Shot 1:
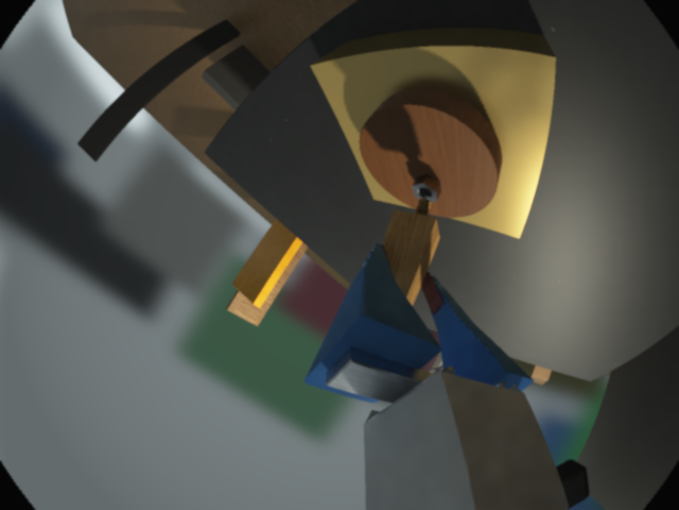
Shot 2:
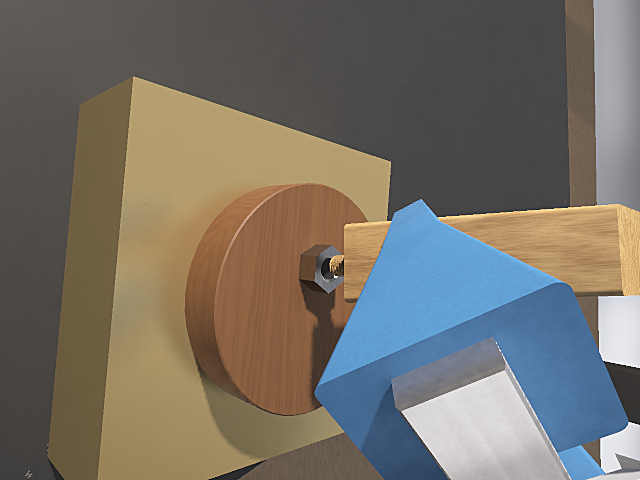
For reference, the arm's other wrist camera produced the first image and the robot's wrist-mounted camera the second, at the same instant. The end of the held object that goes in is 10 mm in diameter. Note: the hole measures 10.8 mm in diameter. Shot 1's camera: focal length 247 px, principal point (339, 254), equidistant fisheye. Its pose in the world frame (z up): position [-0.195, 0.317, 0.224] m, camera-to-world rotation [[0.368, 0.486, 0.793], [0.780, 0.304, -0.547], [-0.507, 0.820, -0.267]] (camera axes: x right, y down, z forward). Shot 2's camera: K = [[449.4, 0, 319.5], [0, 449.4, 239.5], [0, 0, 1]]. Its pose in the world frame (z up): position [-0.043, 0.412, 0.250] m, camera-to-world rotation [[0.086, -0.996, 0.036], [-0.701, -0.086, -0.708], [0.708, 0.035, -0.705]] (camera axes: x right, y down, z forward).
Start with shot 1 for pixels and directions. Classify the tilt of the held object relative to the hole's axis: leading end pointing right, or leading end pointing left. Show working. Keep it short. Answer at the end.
Leading end at (425, 201)
50 mm back along its center line: (405, 259)
If it were straight, that would be at (399, 254)
The difference has a component of 7.9 px right
At about 1.42 px/mm, that's 7.9 / 1.42 = 5.6 mm
Its rear end leans asin(5.6 / 50) = 6° that way, so its leading end points left
=> left
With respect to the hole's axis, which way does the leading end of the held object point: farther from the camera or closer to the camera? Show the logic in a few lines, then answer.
If it were straight, the held object would be seen about 54° from end-on
It's seen about 58° from end-on
Its rear end leans 58 - 54 = 4° farther from the camera, so its leading end points closer to the camera
=> closer
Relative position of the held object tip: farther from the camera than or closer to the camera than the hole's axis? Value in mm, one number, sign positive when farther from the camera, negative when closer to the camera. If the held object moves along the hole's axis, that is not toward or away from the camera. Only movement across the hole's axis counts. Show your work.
Shot 1: leading end at (425, 201), hole at (424, 193)
Shot 2: leading end at (336, 265), hole at (330, 269)
Let g be the gap along the axis, d the offset away from shot 1's camera, and s the offset to the right in shot 1
s ≈ 3.2 mm
In shot 1 it looks 5.5 mm out along the axis: 0.79 g + 0.61 d - 0.01 s = 5.5
In shot 2 it looks -1.9 mm across the axis (down is positive): -0.94 d - 0.35 s = -1.9
Solving: g = 6.4 mm, d = 0.8 mm
=> 0.8
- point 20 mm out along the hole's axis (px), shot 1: (415, 212)
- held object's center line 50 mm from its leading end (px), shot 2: (425, 261)
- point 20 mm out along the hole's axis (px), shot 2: (362, 272)
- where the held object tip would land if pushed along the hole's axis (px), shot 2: (326, 264)
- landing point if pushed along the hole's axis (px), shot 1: (428, 195)
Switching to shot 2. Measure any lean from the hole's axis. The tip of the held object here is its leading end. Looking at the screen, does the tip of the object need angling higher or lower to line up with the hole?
Higher
